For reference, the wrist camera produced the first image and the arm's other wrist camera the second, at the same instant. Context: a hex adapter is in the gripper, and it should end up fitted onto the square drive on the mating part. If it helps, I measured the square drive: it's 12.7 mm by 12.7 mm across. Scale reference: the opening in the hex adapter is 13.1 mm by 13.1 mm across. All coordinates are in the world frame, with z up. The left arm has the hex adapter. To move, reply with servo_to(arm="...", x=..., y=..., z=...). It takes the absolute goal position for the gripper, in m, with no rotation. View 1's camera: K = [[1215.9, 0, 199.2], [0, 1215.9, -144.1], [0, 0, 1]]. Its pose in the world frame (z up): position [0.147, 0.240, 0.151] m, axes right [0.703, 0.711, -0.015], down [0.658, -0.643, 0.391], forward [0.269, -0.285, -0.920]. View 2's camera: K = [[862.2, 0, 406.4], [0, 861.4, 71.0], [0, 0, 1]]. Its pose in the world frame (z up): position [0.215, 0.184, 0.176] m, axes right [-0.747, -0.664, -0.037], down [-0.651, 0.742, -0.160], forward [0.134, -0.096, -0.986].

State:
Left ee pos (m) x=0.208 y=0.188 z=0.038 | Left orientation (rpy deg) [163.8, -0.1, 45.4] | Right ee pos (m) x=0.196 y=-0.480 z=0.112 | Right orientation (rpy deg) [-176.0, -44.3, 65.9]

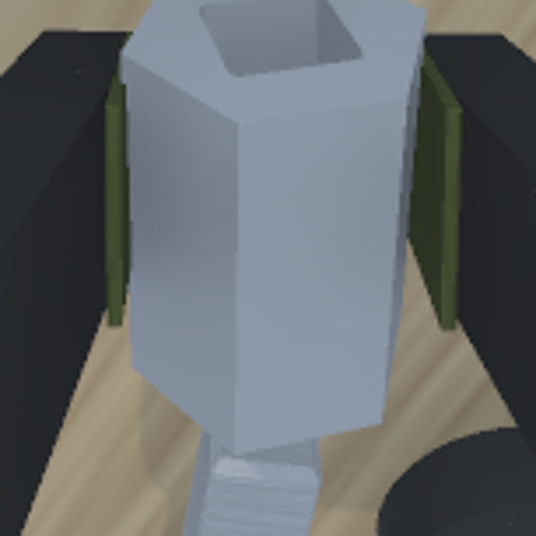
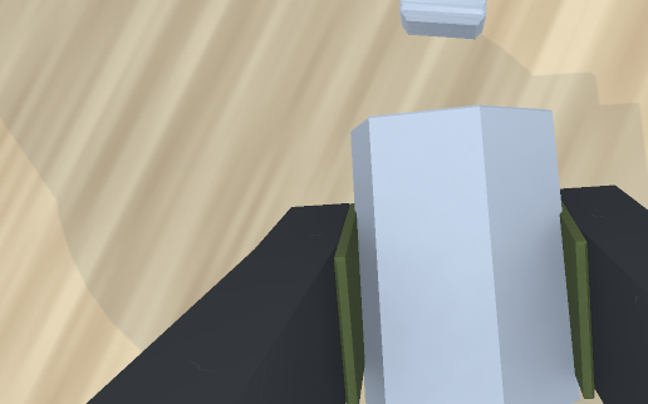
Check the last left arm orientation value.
[163.8, -0.1, 45.4]

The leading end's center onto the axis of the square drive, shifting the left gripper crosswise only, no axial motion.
servo_to(arm="left", x=0.210, y=0.189, z=0.037)
